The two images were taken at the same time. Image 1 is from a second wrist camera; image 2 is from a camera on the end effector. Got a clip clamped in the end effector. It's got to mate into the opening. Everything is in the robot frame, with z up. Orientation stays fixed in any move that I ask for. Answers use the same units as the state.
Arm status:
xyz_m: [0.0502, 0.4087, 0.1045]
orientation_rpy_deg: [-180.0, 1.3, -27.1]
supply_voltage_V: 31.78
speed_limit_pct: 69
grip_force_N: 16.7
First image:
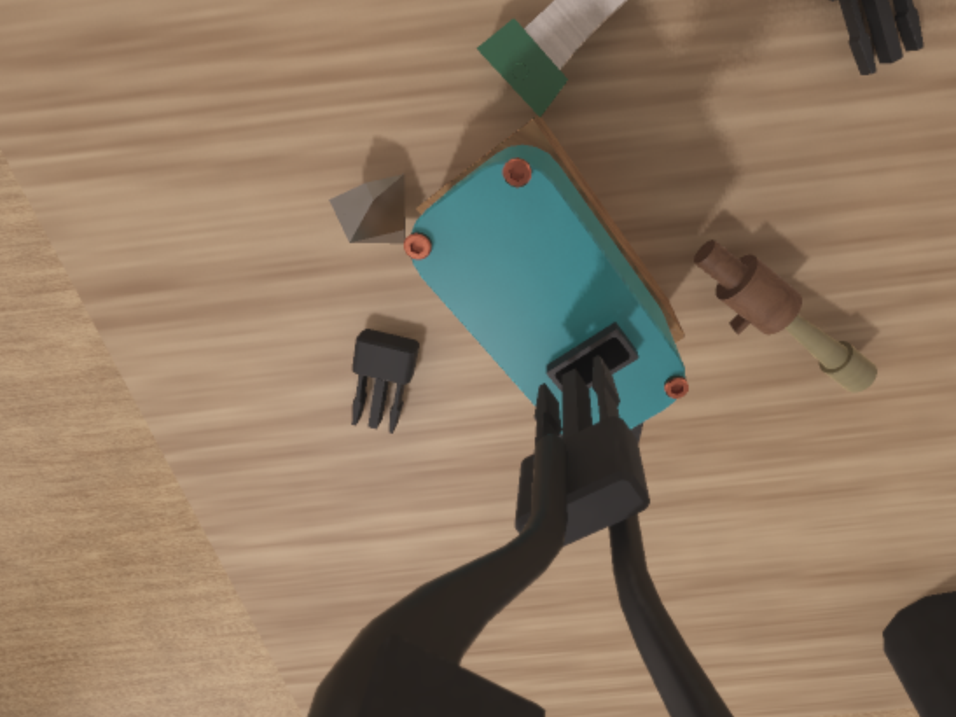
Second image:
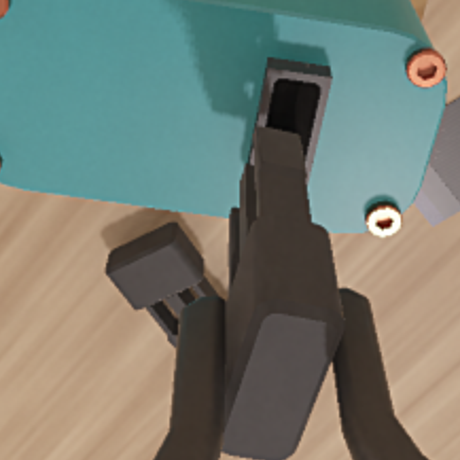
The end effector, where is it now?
[0.0502, 0.4087, 0.1045]

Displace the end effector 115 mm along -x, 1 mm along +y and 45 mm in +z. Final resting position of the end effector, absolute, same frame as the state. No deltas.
[-0.0648, 0.4097, 0.1495]
